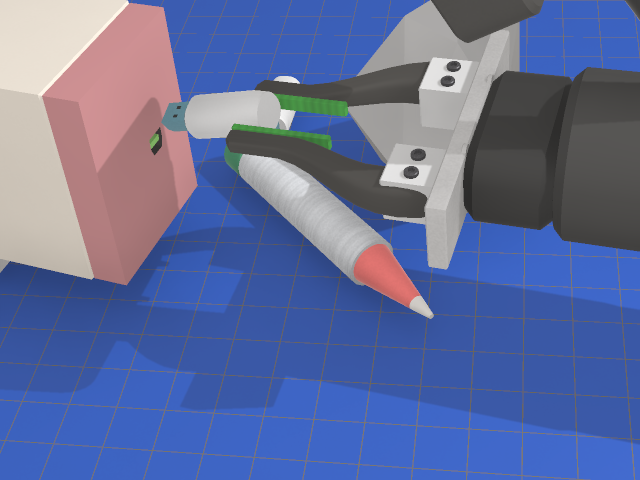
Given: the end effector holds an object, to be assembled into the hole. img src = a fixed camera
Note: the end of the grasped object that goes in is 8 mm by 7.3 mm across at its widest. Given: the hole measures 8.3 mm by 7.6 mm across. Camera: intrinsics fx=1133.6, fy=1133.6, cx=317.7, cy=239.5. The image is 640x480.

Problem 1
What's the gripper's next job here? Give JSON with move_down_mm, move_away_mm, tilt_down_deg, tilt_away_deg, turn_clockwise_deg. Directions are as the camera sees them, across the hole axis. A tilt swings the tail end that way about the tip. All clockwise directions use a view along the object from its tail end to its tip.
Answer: {"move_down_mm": 8.8, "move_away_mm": 7.0, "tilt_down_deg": 10, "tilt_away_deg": 16, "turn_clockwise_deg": 21}
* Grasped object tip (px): (170, 118)
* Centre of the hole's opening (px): (156, 142)
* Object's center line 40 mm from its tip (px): (263, 112)
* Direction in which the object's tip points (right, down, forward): [-0.82, -0.01, 0.57]
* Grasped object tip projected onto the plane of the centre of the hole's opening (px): (151, 115)
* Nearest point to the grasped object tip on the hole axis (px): (175, 145)
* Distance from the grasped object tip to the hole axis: 11.3 mm
